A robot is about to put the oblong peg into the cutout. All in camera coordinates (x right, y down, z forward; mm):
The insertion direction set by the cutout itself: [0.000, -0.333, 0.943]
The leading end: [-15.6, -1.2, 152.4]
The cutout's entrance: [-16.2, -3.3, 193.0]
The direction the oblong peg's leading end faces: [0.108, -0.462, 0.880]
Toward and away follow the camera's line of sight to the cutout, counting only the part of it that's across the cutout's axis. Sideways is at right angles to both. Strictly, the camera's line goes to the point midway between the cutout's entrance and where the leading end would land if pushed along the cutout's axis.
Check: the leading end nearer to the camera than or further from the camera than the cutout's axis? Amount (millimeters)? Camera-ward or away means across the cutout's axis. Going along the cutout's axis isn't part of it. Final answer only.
11.3 mm nearer
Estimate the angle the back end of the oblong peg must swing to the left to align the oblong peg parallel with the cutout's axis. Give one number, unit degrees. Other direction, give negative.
-3.7
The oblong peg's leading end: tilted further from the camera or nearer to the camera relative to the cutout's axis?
Nearer
